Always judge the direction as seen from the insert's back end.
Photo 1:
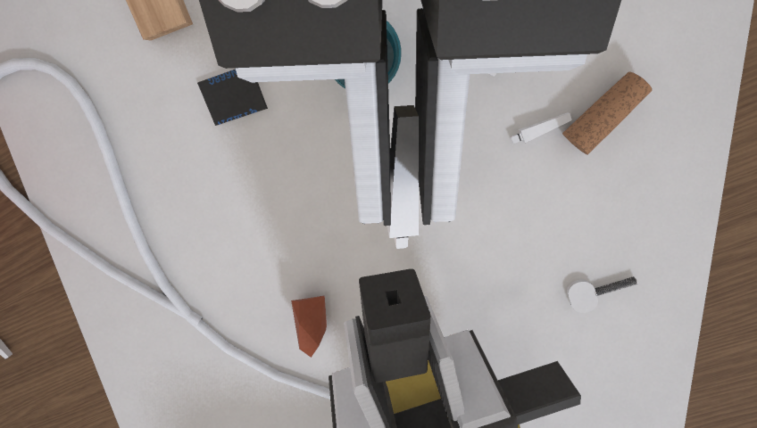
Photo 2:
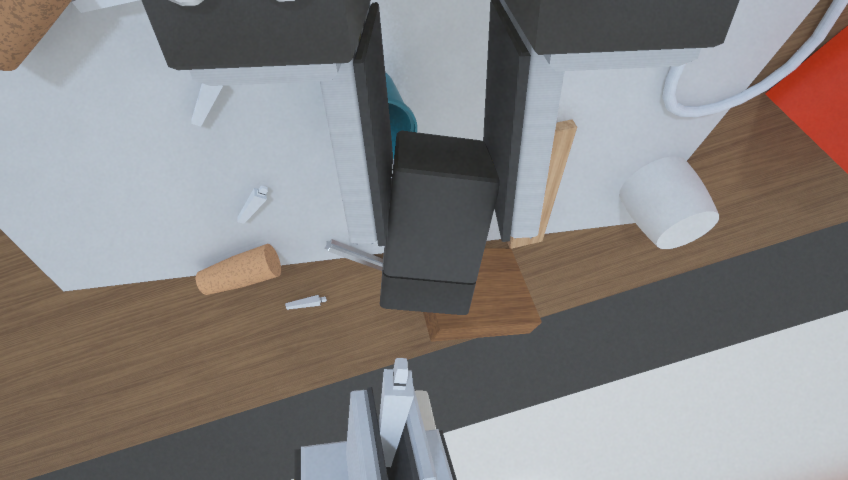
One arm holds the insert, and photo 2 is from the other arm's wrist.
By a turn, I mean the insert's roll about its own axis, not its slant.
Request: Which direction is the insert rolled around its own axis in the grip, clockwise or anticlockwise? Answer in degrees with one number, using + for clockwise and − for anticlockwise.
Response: -9

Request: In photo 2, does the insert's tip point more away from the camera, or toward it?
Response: toward
